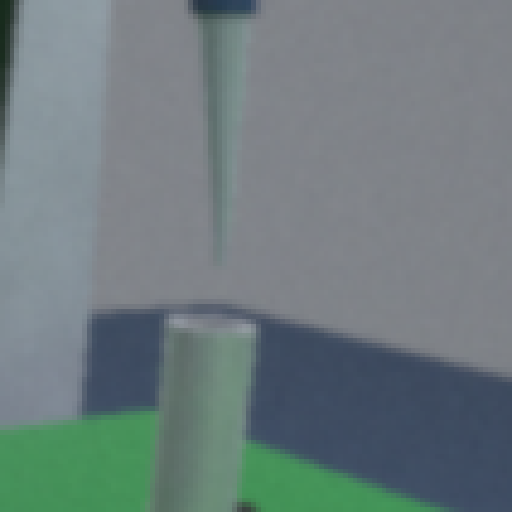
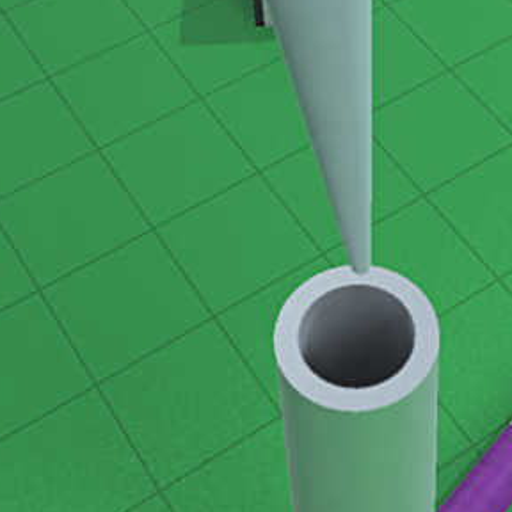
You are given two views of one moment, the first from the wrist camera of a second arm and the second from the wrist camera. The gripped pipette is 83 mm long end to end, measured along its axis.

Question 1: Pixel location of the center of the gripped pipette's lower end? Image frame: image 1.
(220, 264)

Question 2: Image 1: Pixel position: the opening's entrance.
(211, 323)

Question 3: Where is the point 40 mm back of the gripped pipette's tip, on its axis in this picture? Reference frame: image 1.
(223, 56)

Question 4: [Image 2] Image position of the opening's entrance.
(356, 335)

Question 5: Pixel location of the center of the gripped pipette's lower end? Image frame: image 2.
(360, 266)

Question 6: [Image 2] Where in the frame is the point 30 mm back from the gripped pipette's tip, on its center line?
(330, 72)

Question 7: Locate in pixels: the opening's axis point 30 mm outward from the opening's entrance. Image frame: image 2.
(349, 154)

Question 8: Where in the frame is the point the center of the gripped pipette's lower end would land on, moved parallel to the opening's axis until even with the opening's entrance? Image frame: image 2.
(363, 329)

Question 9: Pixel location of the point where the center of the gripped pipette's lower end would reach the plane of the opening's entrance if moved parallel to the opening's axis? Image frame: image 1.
(214, 323)

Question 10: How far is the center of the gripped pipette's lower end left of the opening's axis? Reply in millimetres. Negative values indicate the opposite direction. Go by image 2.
-0.7

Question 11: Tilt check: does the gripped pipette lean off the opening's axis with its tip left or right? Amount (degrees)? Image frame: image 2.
Right, 4°

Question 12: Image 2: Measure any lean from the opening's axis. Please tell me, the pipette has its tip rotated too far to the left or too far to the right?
Too far to the right.

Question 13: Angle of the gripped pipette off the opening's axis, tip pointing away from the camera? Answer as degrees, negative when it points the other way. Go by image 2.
1

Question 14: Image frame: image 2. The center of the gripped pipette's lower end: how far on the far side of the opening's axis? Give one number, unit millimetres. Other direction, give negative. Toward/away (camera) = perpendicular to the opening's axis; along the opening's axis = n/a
0.6

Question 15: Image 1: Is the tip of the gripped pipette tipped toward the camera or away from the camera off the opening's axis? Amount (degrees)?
Away, 2°

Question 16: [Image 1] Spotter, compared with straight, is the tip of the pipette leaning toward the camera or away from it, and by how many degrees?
Away from the camera, 2°
